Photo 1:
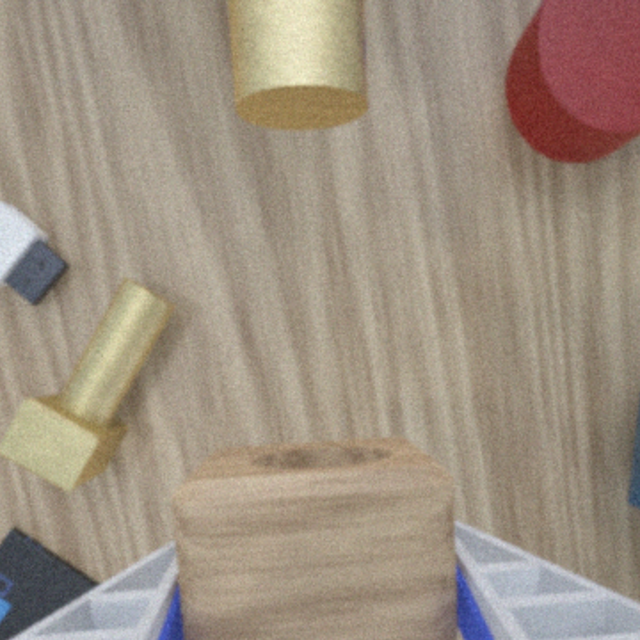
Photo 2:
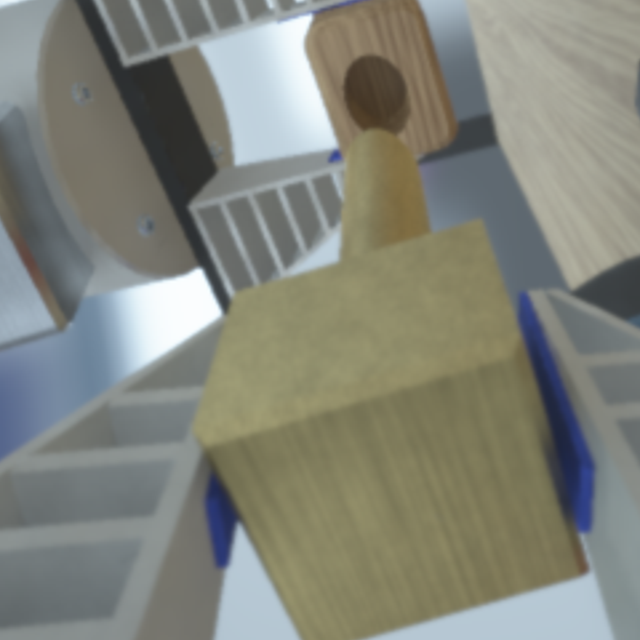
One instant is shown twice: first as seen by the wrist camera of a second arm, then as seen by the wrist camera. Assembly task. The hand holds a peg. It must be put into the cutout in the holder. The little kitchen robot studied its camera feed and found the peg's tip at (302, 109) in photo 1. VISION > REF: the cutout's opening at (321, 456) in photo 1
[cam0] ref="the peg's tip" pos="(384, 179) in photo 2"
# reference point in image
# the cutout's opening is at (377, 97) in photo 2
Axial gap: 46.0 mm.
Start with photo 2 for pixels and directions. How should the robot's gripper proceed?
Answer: It's lined up and straight, so push it straight in.

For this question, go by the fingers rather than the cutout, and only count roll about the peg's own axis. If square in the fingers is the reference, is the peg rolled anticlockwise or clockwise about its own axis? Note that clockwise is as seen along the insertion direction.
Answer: Anticlockwise

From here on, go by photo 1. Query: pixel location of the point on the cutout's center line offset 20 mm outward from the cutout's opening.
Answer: (313, 311)

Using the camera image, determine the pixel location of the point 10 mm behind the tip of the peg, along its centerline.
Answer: (298, 26)

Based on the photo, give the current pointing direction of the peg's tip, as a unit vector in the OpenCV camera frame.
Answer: [0.05, 0.99, 0.11]

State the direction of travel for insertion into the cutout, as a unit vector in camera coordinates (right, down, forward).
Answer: [0.05, 0.99, 0.11]

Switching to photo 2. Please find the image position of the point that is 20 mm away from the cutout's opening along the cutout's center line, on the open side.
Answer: (379, 127)

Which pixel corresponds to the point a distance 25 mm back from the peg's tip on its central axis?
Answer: (389, 256)

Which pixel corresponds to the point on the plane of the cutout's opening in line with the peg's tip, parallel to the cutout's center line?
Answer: (378, 97)

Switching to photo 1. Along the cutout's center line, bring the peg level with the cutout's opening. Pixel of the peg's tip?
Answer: (321, 456)
